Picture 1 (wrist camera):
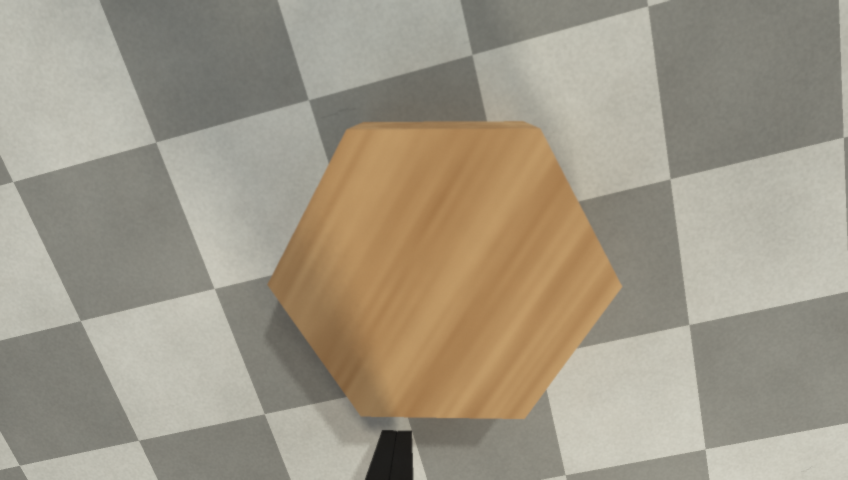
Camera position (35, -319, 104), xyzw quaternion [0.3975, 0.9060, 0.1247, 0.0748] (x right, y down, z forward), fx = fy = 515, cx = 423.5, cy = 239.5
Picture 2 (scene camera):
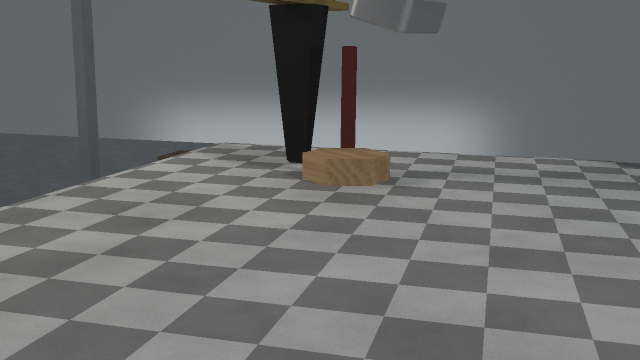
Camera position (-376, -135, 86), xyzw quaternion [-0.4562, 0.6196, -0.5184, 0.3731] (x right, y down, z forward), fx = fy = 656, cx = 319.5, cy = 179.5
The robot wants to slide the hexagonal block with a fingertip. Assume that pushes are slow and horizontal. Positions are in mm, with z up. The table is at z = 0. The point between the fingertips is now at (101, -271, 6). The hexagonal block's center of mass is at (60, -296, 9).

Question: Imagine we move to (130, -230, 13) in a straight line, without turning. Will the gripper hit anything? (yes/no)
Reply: no
